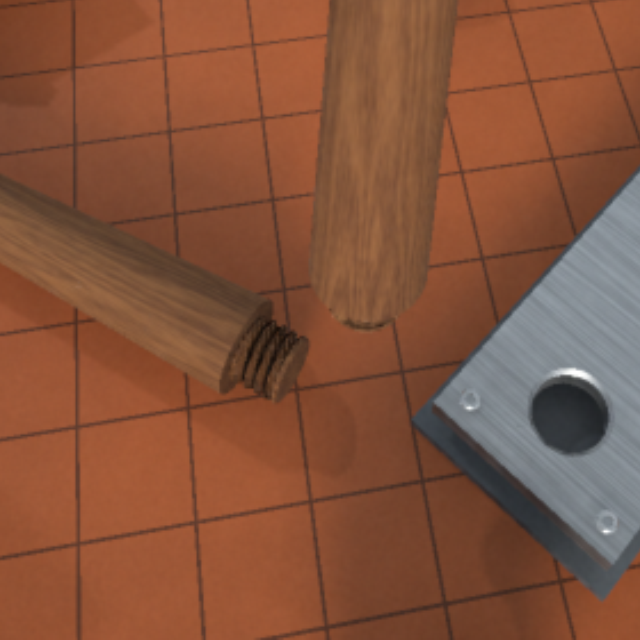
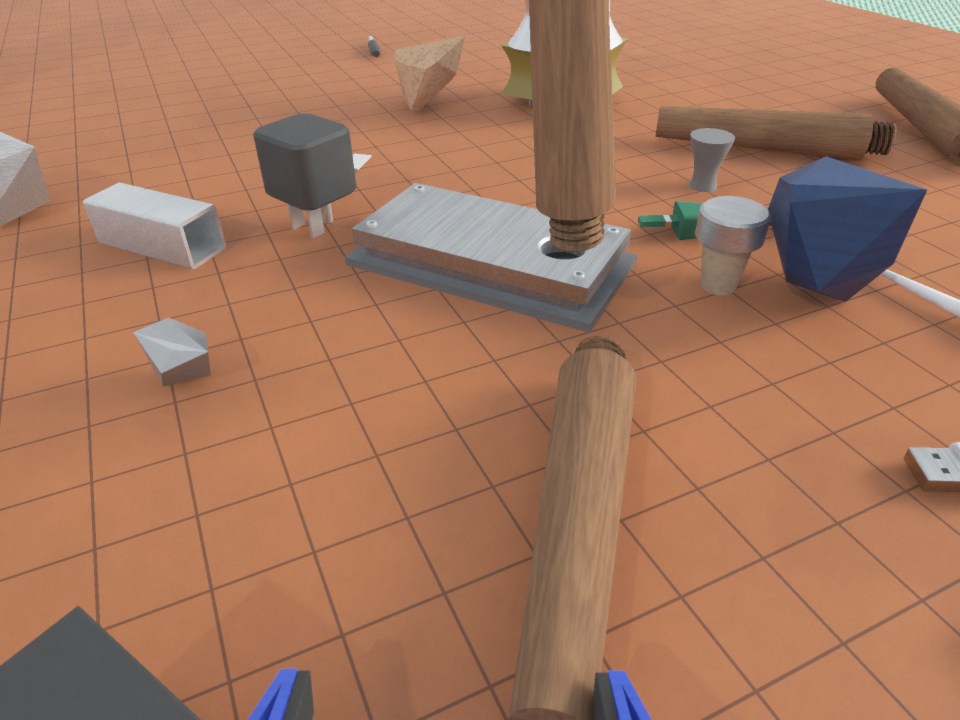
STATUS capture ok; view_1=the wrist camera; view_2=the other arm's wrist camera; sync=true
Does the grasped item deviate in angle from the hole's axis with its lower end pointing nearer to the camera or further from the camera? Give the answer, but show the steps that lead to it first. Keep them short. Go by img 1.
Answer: If it were straight, the grasped item would be seen about 22° from end-on
It's seen about 28° from end-on
Its back end leans 28 - 22 = 6° further from the camera, so its lower end points nearer to the camera
Final answer: Nearer
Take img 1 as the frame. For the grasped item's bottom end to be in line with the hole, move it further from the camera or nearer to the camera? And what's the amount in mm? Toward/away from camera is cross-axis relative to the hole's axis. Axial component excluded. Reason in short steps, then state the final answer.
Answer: Img 1: lower end at (365, 297), hole at (570, 411)
Img 2: lower end at (577, 239), hole at (562, 246)
Let g be the gap along the axis, d the offset away from img 1's camera, and s the offset to the right in img 1
s ≈ -45.6 mm
In img 1 it looks -1.4 mm out along the axis: 0.33 g + 0.9 d + 0.27 s = -1.4
In img 2 it looks 2.4 mm out along the axis: 0.88 g - 0.06 d + 0.48 s = 2.4
Solving: g = 27.7 mm, d = 2.0 mm
Final answer: Nearer, 2.0 mm
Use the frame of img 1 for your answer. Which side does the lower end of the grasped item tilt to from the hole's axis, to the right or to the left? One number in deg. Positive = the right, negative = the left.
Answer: -1
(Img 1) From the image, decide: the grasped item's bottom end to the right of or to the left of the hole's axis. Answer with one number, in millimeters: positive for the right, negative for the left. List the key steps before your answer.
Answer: Lower end at (365, 297), hole at (570, 411)
Gap along the axis ≈ 27.9 mm
Pushed straight in, it lands at (365, 347)
Its miss has a component of 214.8 px to the left
Scale that way ≈ 4.71 px/mm
Offset = 214.8 / 4.71 = 45.6 mm
Final answer: -45.6
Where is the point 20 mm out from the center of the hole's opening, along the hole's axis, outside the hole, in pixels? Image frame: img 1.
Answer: (587, 380)
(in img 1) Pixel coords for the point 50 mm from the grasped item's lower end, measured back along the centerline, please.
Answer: (379, 148)
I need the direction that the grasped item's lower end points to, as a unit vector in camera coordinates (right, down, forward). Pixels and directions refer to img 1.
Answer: [-0.07, 0.65, 0.76]
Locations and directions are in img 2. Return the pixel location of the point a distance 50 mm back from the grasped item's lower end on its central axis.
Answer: (570, 60)
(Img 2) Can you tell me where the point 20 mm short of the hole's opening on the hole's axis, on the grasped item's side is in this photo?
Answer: (566, 196)
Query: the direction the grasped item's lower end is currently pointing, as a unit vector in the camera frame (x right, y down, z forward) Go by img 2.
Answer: [0.12, 0.79, 0.60]
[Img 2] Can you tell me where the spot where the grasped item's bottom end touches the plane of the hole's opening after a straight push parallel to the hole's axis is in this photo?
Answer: (570, 317)
